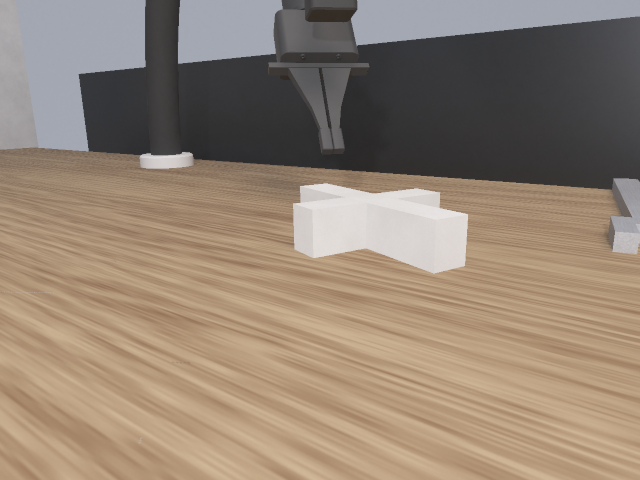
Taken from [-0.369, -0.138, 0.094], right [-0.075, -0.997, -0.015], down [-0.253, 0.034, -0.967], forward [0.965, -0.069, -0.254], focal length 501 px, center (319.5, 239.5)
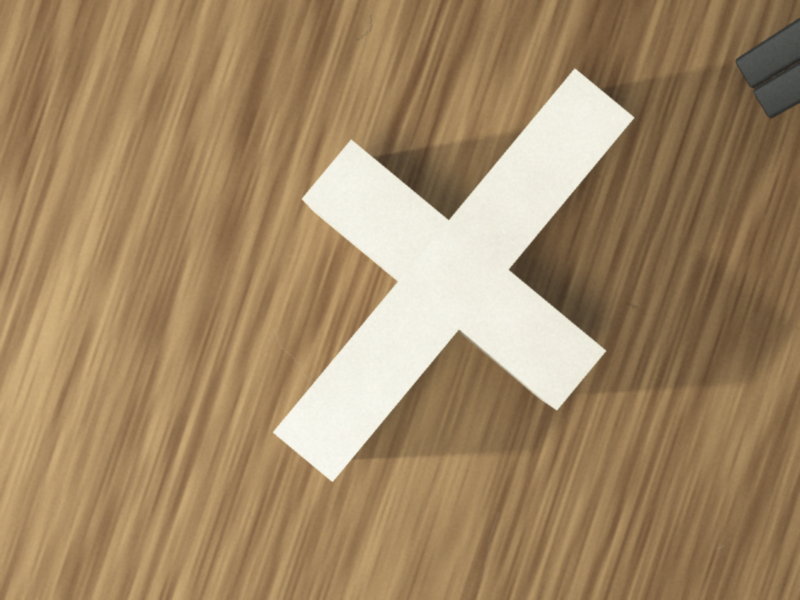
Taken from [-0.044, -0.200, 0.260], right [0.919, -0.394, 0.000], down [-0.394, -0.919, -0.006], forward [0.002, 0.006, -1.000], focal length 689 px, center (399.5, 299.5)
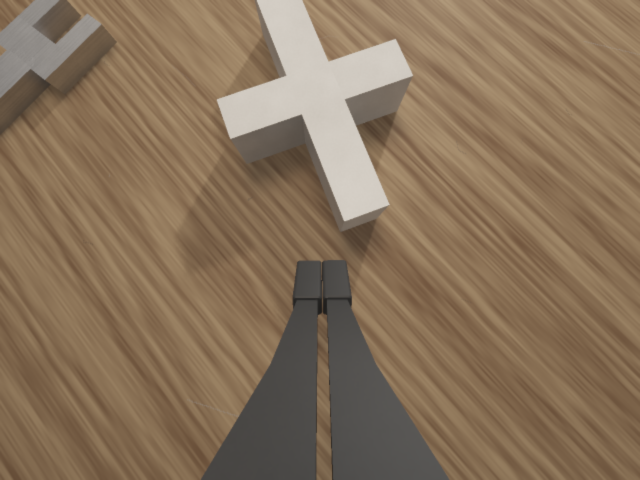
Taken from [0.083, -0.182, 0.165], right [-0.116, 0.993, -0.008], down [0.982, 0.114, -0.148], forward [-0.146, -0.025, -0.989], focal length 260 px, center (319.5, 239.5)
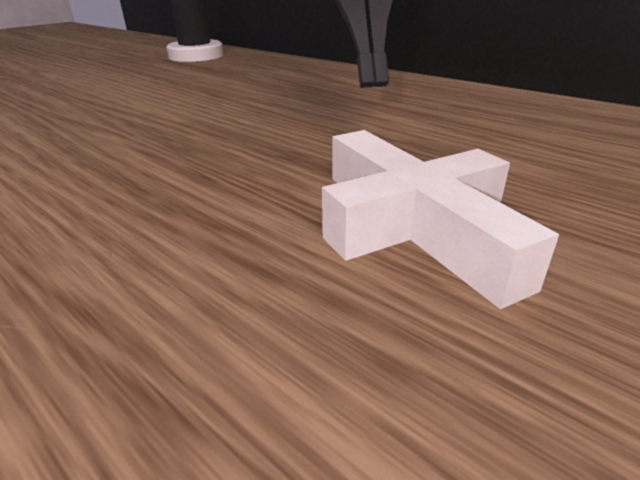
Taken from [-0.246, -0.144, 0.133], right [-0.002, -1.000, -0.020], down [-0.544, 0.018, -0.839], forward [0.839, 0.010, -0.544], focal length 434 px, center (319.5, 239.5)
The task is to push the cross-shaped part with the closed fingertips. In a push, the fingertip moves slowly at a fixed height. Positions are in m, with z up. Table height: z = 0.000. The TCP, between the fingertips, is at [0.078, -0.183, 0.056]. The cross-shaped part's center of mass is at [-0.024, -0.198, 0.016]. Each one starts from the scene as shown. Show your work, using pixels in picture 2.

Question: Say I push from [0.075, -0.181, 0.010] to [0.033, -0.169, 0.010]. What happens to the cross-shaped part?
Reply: Center of mass: [450, 276]
Path: [681, 125] to [560, 141]
Looking along the push, its line passes 0.043 m right of the center of mass.
Pushing on the right turns it counterclockwise.
Answer: It slides, and turns counterclockwise by about 10° (seen from above).

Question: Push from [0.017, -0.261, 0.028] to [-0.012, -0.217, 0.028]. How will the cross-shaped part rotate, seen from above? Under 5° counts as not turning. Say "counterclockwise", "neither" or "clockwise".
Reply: Center of mass: [450, 276]
Path: [637, 397] to [505, 312]
Looking along the push, its line passes 0.001 m left of the center of mass.
That leaves almost no lever to turn it.
Answer: neither

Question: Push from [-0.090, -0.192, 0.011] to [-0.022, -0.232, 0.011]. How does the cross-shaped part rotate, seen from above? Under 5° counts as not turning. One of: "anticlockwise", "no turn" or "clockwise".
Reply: Center of mass: [450, 276]
Path: [275, 332] to [492, 360]
Looking along the push, its line passes 0.028 m right of the center of mass.
Pushing on the right turns it counterclockwise.
Answer: anticlockwise
